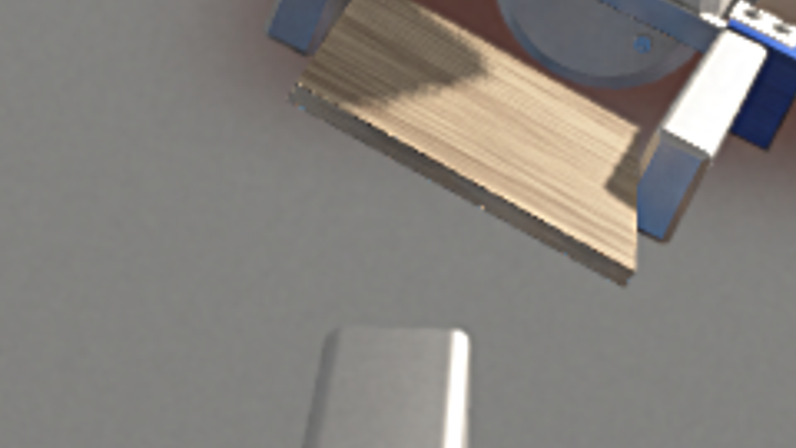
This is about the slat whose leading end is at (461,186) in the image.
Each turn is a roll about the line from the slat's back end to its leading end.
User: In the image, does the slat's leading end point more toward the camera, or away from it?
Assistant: Toward
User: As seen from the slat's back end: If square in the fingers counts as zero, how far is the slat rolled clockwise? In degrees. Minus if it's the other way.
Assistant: -5
